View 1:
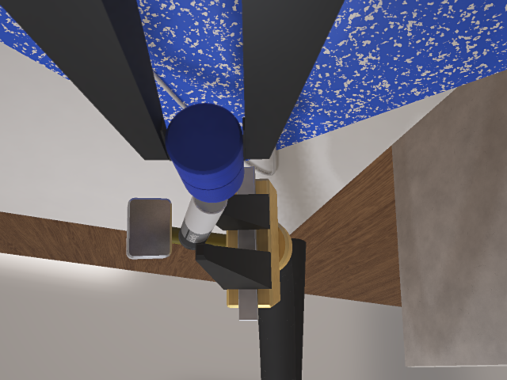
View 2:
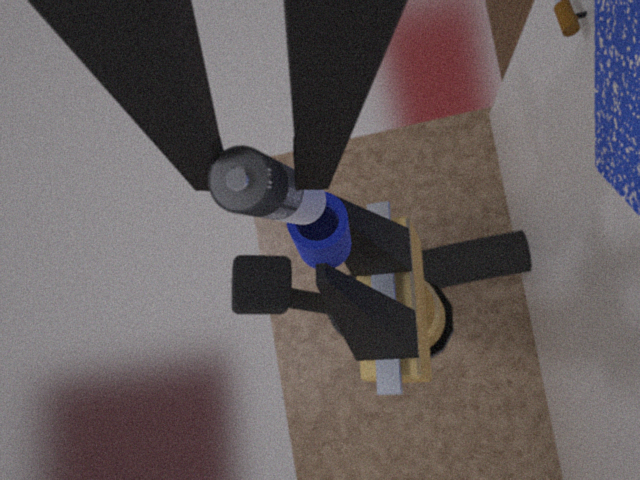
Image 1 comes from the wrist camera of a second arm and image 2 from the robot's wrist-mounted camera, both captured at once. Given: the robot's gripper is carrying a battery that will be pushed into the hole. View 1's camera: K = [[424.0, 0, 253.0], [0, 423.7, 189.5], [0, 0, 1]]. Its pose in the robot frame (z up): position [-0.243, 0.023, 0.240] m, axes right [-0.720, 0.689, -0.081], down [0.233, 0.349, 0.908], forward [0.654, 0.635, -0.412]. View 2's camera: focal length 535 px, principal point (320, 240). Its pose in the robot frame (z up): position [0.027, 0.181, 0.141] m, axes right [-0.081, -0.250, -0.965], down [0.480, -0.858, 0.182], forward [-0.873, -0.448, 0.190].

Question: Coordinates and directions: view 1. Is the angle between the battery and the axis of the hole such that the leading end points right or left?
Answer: right
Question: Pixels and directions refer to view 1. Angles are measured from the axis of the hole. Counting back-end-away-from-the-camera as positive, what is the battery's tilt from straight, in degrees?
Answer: -4 degrees
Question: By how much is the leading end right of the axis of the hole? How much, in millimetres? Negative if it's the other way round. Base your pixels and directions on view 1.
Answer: -3.6
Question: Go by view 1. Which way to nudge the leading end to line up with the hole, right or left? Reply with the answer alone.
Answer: right
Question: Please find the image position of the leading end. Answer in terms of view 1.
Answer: (210, 197)
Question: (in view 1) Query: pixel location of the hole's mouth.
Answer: (213, 172)
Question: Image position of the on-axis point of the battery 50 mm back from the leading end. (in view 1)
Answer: (192, 236)
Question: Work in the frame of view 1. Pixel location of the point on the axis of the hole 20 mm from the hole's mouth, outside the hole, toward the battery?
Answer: (217, 189)
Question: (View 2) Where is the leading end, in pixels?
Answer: (302, 200)
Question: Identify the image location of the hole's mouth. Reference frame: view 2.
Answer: (316, 219)
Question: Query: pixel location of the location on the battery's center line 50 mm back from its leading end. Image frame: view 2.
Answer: (238, 179)
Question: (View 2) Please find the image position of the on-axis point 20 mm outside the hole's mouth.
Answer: (310, 198)
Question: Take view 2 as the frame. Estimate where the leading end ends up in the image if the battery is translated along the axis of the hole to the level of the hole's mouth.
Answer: (312, 228)
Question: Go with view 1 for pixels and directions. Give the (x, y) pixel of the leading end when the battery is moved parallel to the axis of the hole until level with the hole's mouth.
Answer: (203, 177)
